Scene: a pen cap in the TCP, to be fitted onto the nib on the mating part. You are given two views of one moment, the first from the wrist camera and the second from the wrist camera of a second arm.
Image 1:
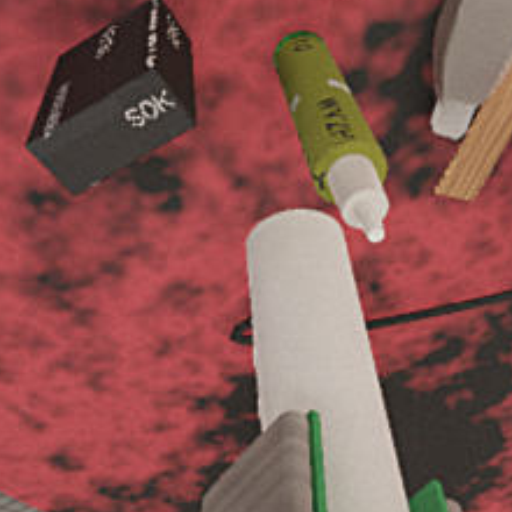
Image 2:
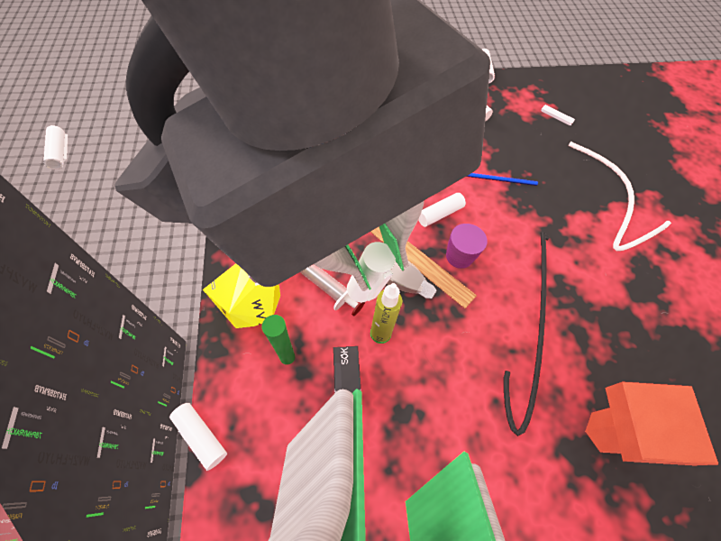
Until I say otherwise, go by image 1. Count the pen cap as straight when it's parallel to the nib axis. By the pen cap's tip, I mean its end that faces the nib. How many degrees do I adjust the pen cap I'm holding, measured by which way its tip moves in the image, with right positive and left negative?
-5°
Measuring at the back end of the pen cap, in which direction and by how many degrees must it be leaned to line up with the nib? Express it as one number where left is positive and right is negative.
-5°
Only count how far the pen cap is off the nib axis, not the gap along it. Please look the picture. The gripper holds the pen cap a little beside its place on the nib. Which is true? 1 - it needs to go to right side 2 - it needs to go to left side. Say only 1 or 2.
1
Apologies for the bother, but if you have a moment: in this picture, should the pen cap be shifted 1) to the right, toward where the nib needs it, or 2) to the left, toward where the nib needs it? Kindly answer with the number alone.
1
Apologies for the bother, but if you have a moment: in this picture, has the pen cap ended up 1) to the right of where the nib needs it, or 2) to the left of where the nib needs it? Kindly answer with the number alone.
2
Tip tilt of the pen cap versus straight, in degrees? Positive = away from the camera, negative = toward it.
-9°
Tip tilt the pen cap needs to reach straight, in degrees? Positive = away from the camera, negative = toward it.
+9°
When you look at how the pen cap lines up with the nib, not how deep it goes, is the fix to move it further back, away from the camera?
Yes
